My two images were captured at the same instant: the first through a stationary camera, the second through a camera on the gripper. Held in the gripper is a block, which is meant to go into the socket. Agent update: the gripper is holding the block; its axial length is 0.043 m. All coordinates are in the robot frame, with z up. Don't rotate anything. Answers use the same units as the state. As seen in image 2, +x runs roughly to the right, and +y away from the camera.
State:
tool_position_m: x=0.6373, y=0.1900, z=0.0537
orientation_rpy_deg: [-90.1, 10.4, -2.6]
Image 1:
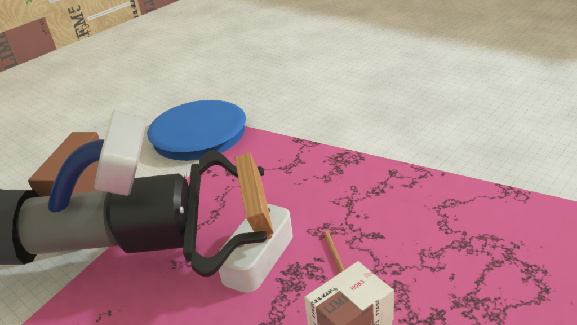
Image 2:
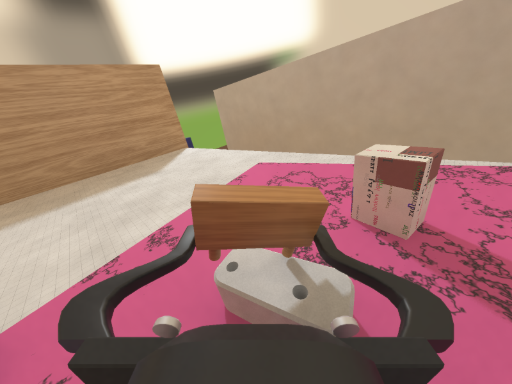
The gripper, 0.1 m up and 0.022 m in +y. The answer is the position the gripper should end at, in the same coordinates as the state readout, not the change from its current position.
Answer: x=0.6373, y=0.2120, z=0.1537

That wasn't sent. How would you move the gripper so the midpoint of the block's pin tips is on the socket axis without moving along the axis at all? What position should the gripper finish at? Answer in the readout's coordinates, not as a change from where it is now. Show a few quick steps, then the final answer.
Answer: Now at x=0.6373, y=0.1900, z=0.0537
Move by x=0.0039, y=-0.0092, z=0.0000
x: 0.6373 + 0.0039 = 0.6412
y: 0.1900 - 0.0092 = 0.1808
z: 0.0537 + 0.0000 = 0.0537
Answer: x=0.6412, y=0.1808, z=0.0537
